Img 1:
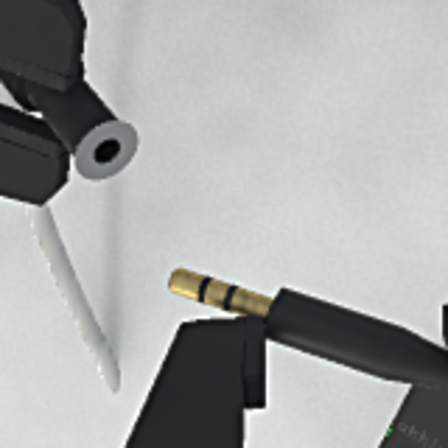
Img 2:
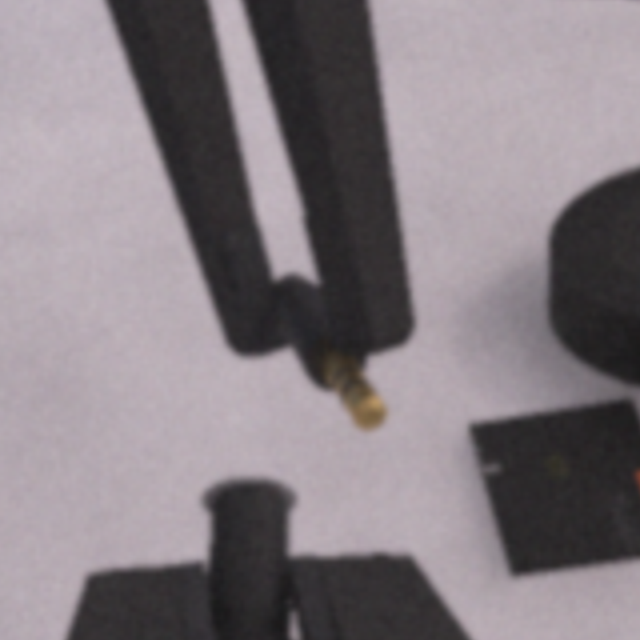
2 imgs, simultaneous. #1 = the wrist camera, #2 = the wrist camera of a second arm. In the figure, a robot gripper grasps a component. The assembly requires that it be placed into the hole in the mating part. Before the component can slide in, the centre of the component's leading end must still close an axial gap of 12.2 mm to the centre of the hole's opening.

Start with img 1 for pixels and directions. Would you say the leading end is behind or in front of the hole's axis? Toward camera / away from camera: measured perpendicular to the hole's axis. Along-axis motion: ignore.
behind
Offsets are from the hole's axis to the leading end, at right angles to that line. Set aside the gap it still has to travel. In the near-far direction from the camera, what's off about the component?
It's too far from the camera.
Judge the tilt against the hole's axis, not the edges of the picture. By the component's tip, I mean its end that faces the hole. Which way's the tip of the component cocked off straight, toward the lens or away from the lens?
Toward
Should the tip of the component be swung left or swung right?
It should be swung right.
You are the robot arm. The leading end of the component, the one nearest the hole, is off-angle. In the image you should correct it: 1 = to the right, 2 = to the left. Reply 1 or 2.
1
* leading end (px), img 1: (172, 278)
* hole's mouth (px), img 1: (106, 151)
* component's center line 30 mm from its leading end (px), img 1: (397, 354)
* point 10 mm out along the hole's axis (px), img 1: (148, 201)
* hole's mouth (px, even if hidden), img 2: (249, 501)
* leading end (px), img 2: (371, 417)
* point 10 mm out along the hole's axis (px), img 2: (248, 408)
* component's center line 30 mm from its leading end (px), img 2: (303, 309)
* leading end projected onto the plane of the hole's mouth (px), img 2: (377, 528)
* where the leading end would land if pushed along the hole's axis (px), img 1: (125, 218)
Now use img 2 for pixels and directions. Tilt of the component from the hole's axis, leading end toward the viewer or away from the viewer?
toward
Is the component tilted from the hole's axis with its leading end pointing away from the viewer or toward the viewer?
toward
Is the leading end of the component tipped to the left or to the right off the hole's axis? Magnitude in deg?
right, 12 degrees
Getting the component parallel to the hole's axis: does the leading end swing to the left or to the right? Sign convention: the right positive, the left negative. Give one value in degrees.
-12
